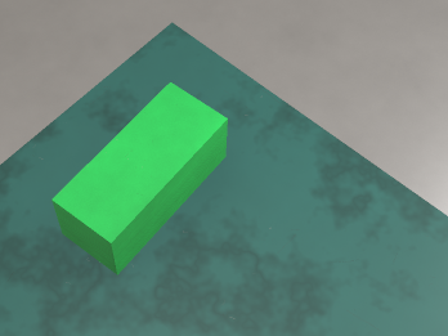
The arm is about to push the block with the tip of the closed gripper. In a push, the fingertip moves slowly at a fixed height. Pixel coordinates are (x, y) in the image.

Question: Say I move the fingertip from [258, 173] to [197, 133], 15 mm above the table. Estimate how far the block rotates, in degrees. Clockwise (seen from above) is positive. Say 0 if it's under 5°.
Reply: -27
